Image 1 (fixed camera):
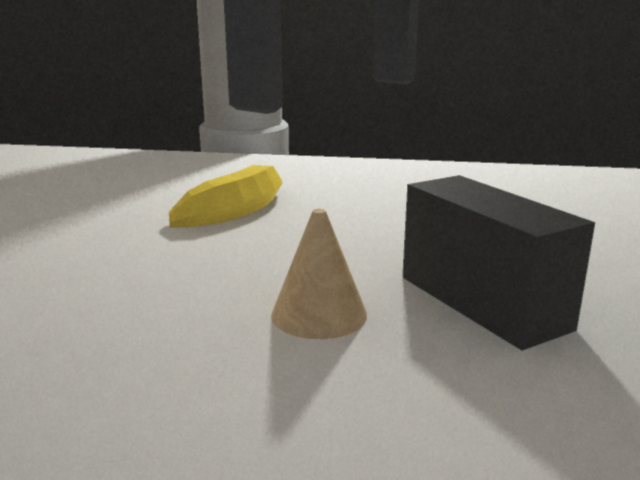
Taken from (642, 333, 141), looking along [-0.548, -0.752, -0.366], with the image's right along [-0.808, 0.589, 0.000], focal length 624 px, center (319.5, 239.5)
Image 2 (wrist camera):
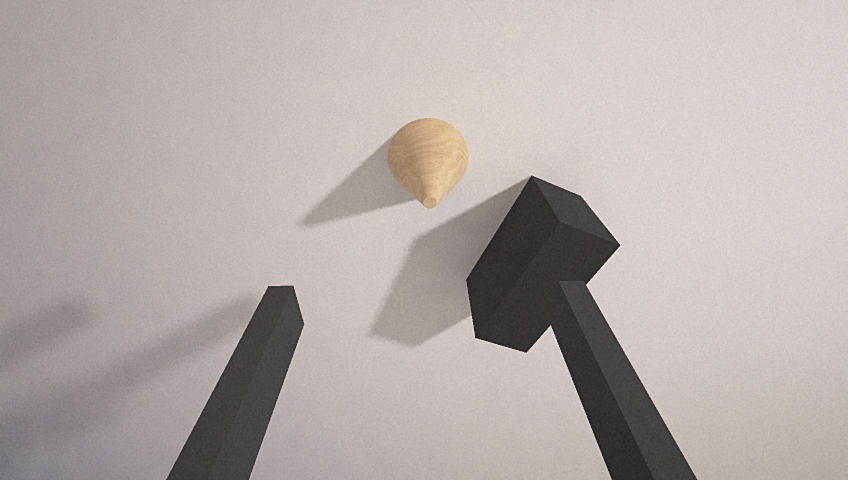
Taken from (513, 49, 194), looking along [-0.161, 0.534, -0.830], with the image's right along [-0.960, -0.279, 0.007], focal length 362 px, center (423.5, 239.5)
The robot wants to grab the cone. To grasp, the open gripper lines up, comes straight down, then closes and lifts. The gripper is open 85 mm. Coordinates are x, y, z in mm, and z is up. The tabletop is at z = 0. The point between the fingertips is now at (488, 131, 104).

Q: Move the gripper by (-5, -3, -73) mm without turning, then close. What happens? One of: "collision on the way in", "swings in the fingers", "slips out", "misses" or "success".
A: success

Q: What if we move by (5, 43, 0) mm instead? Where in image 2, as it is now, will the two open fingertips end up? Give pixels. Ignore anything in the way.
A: (276, 374) and (489, 371)

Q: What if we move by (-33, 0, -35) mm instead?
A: (399, 260) and (595, 257)

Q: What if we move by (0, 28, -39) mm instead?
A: (318, 286) and (499, 283)

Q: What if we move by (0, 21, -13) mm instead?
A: (304, 314) and (517, 311)

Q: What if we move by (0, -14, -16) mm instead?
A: (316, 243) and (556, 239)

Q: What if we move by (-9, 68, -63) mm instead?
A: (334, 311) and (479, 309)

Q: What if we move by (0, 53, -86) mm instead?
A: (330, 264) and (469, 262)

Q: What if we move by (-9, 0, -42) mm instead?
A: (348, 238) and (542, 235)
